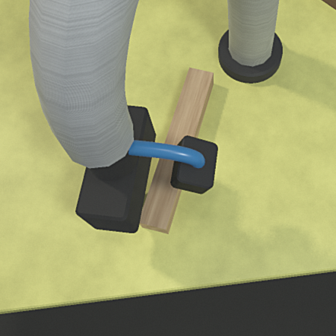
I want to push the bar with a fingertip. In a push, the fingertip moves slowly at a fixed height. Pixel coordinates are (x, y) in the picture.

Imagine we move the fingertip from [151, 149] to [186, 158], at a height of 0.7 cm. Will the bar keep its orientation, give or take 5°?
No.
